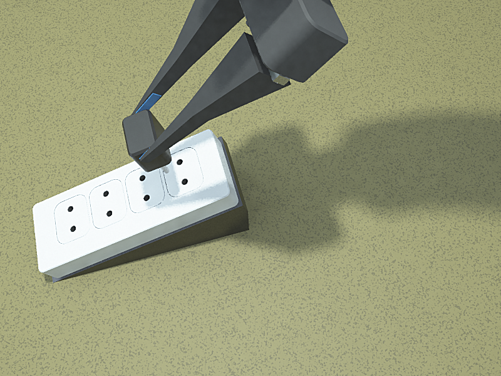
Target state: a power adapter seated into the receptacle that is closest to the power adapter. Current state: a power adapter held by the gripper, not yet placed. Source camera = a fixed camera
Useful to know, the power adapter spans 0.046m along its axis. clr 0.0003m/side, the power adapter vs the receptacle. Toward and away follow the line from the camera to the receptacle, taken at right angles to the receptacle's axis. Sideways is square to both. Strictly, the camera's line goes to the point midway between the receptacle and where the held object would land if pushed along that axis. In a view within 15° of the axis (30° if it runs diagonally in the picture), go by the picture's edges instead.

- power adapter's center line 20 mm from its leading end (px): (153, 148)

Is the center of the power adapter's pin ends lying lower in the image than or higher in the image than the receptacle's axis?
lower

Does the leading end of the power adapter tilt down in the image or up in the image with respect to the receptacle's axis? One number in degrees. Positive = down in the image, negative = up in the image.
3

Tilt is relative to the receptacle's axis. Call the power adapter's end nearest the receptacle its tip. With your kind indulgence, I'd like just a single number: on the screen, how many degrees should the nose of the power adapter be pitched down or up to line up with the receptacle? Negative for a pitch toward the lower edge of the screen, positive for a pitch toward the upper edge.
+3°
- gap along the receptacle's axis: 24.2 mm
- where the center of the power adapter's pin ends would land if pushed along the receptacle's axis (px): (177, 173)
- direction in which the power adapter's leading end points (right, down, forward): [0.25, 0.40, 0.88]

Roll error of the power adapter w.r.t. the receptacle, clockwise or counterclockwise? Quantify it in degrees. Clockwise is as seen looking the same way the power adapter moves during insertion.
0 degrees

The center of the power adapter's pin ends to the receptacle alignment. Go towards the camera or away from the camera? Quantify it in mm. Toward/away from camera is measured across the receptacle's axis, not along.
2.0 mm towards

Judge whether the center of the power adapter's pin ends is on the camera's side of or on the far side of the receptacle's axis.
far side
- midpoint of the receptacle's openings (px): (182, 171)
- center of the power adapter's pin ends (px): (164, 160)
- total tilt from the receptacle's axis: 3 degrees
